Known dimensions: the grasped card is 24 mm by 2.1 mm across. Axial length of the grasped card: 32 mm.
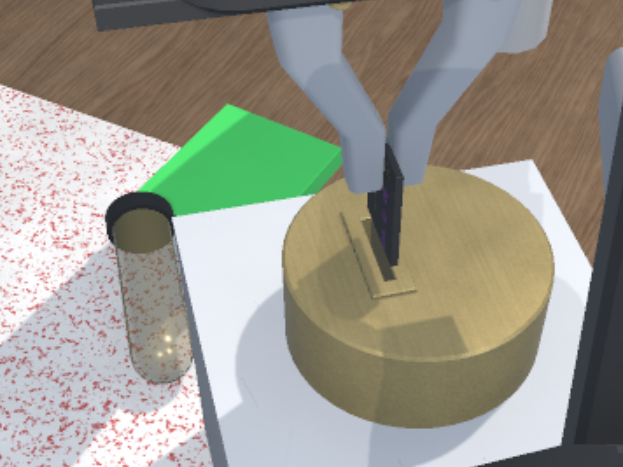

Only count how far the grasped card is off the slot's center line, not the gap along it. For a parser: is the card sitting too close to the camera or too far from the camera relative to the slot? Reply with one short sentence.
It is too close to the camera.
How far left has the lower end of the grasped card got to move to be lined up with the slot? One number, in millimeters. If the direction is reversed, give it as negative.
1.0
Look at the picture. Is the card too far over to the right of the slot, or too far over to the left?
right
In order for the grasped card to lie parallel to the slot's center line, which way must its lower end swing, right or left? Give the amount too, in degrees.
0°
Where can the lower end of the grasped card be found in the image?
[382, 236]
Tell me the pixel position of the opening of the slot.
[377, 248]
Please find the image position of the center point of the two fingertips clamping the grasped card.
[383, 176]
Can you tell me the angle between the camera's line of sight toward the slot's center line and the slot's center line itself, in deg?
45
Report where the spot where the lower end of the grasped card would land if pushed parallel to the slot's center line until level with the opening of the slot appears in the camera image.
[381, 257]
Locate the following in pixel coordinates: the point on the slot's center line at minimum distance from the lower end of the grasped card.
[378, 226]
